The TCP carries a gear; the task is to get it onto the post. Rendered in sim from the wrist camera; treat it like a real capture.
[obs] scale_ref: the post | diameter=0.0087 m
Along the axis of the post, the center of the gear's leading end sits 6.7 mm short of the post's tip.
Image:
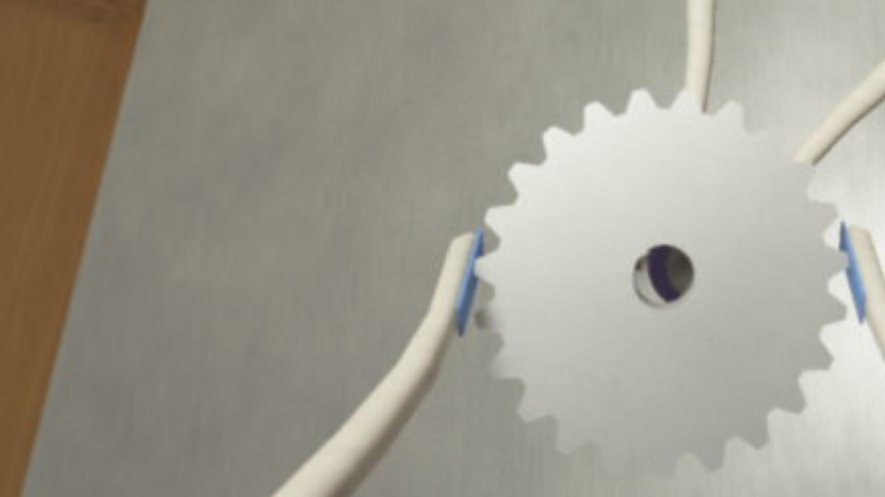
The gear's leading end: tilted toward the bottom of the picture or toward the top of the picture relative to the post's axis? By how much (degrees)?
up, 3°
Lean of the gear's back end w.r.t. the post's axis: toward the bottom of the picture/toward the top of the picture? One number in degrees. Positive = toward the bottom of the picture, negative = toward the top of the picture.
+3
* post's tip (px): [693, 269]
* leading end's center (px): [663, 272]
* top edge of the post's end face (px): [693, 250]
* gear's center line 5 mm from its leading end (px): [663, 275]
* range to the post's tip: 17.0 cm
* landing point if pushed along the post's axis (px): [663, 270]
